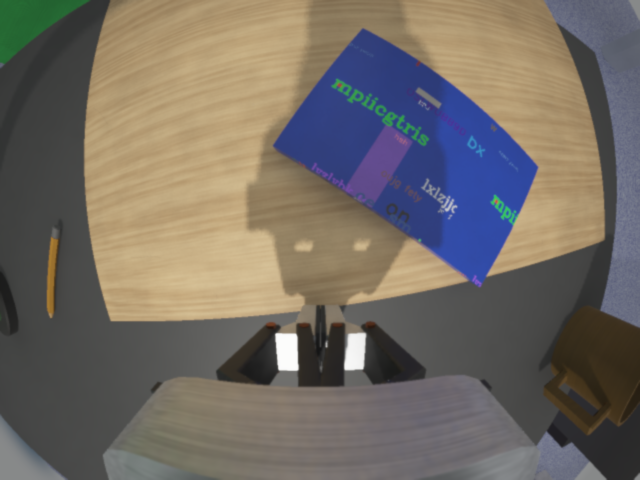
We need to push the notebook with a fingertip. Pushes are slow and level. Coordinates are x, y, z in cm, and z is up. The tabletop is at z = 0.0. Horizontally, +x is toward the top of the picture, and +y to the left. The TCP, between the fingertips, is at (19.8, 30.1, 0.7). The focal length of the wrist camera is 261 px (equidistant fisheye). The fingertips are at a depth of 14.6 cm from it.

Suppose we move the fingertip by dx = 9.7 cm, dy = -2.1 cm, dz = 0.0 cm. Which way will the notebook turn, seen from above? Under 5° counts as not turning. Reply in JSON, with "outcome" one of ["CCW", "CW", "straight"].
{"outcome": "CW"}

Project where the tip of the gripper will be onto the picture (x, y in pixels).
(358, 148)

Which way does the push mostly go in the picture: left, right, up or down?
up
